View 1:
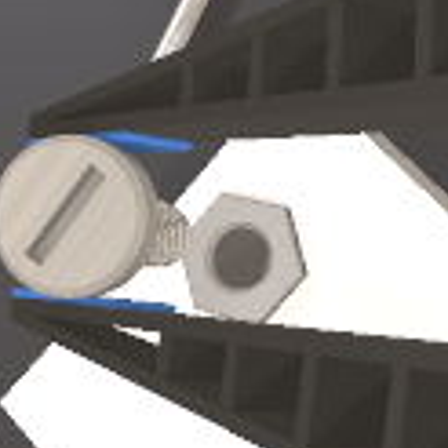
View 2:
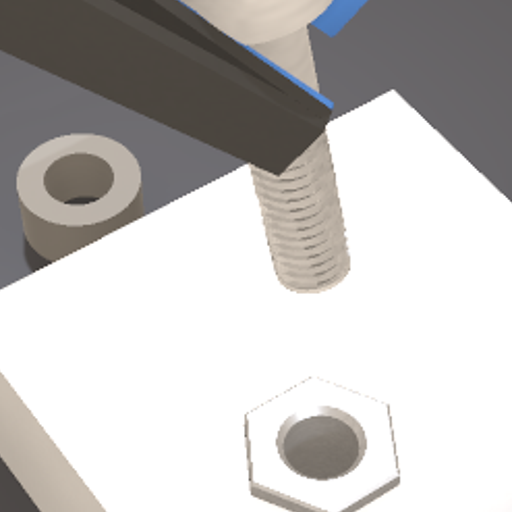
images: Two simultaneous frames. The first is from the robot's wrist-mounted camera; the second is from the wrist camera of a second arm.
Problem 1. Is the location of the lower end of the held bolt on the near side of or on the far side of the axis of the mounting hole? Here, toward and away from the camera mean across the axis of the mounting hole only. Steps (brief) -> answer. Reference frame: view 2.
View 2: tip at [313, 267], mounting hole at [321, 442]
View 1: tip at [160, 235], mounting hole at [238, 258]
Let g be the gap along the axis, d the offset away from view 2's camera, and s the offset to the right in view 2
s ≈ -1.7 mm
In view 2 it looks 17.3 mm out along the axis: 0.57 g + 0.82 d + 0.01 s = 17.3
In view 1 it looks -1.3 mm across the axis (down is positive): 0.96 d + 0.3 s = -1.3
Solving: g = 31.6 mm, d = -0.8 mm
Answer: Near side

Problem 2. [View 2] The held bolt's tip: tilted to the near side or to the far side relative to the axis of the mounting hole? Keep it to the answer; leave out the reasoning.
Near side

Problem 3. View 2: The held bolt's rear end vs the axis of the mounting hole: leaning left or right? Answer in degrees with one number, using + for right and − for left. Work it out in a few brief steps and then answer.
Tip at [313, 267]
30 mm back along its center line: [261, 27]
If it were straight, that would be at [322, 37]
The difference has a component of 62.4 px left
At about 11.66 px/mm, that's 62.4 / 11.66 = 5.4 mm
Its rear end leans asin(5.4 / 30) = 10° that way, so its tip points right
Answer: -10
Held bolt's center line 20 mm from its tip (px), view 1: [119, 226]
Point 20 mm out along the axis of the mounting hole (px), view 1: [185, 250]
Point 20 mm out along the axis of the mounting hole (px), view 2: [327, 335]
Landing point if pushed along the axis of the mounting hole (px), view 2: [306, 448]
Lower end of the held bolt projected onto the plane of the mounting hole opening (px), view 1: [249, 250]
